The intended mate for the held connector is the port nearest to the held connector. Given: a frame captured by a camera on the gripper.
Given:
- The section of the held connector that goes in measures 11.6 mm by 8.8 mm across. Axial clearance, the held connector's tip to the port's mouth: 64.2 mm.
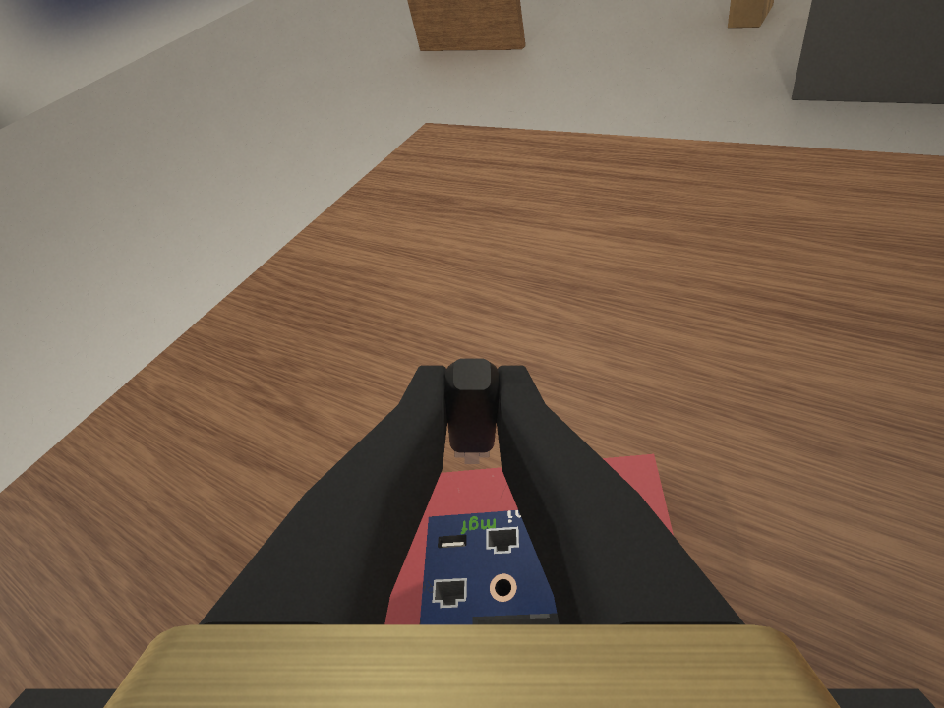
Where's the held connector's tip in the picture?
[472, 448]
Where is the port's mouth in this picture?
[502, 537]
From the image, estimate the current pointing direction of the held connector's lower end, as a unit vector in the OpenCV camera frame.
[0.00, 0.49, 0.87]
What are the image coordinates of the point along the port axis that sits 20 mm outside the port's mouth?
[494, 516]
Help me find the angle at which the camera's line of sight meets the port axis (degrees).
26 deg
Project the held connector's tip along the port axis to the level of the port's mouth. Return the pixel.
[502, 531]
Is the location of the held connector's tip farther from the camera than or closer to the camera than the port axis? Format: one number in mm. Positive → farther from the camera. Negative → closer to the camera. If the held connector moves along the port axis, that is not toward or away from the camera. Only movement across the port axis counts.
3
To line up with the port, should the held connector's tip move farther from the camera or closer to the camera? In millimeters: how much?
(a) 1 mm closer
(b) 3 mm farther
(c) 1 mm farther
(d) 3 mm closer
d
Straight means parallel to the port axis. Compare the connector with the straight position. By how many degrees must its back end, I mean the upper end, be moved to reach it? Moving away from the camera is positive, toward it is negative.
+17°
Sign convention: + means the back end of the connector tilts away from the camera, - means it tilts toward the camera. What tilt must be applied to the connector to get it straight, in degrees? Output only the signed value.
+17
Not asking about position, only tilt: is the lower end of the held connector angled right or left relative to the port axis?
Left
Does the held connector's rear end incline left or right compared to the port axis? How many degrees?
Right, 7 deg
